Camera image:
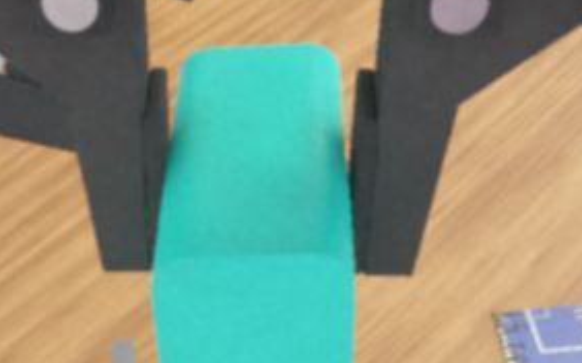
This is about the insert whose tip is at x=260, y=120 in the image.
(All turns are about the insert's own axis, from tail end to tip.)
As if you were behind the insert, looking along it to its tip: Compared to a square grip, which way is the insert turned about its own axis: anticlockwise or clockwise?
Anticlockwise

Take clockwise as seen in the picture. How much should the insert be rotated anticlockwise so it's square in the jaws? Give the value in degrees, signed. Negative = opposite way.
-3

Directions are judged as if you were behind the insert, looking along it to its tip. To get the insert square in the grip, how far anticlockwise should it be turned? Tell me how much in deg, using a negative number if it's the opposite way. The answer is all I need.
-3

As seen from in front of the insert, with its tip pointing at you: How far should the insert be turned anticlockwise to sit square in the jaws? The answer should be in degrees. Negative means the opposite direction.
3
